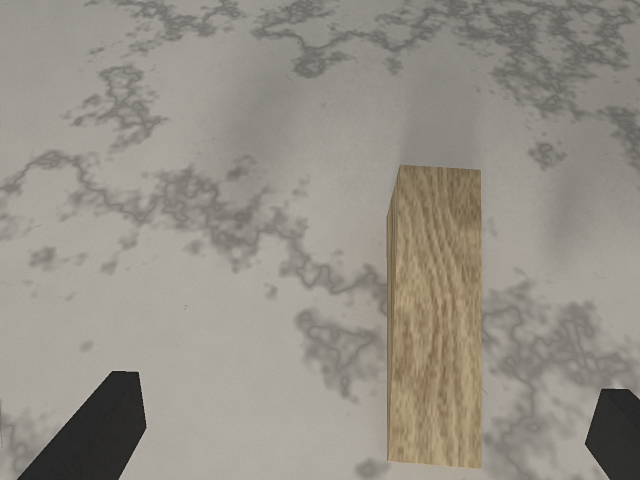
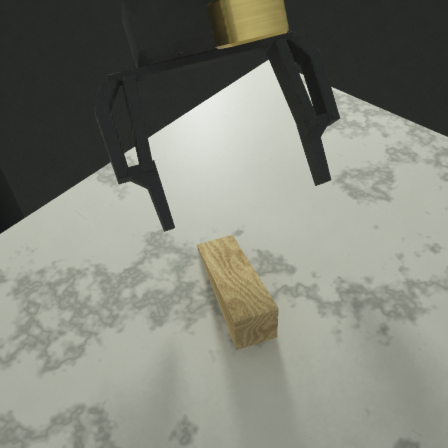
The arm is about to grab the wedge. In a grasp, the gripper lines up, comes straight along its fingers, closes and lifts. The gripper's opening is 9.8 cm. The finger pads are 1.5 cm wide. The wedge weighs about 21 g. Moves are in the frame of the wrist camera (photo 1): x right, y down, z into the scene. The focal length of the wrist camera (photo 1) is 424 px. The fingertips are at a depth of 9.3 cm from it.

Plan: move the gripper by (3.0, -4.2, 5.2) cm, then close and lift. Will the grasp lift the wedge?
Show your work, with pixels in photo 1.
Open fingertips: (292, 221) and (580, 230)
Their height above the table: 1.1 cm
Way in: clear.
The fingers overlap it by 2.3 cm from their tips.
Width at the pads: 2.5 cm
Once gripped, the pads press on it head-on.
Weight: about 21 g
Center of mass: (430, 279)
The pads can hold that.
Answer: Yes
